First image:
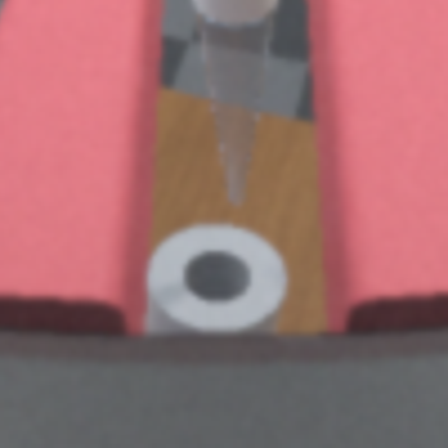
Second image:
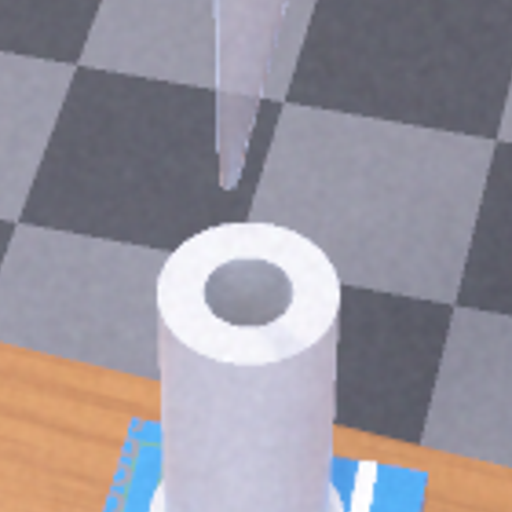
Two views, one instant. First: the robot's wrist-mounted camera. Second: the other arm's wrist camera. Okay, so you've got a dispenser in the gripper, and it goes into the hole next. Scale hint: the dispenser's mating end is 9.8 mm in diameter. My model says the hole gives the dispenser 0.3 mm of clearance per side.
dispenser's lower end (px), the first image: (236, 200)
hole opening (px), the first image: (217, 276)
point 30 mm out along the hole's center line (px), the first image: (230, 157)
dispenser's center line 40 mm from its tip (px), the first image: (235, 26)
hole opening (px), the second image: (248, 292)
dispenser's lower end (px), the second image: (228, 183)
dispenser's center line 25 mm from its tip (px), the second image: (245, 38)
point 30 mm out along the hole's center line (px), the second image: (250, 115)
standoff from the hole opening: 17 mm
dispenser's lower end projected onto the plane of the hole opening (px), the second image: (228, 280)
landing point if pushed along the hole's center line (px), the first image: (228, 265)
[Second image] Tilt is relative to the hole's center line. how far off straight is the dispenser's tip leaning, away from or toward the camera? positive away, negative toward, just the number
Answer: +4°
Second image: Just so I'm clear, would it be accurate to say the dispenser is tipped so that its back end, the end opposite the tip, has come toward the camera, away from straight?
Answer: Yes
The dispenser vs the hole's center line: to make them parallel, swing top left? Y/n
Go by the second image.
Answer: yes
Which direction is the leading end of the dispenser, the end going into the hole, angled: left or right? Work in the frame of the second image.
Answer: left
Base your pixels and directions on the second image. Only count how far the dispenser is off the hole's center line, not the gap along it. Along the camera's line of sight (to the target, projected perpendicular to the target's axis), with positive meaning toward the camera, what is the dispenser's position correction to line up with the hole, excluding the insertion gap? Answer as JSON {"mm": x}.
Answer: {"mm": 2}
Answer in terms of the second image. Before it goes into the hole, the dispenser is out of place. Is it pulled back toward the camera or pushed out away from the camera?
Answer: Pushed out
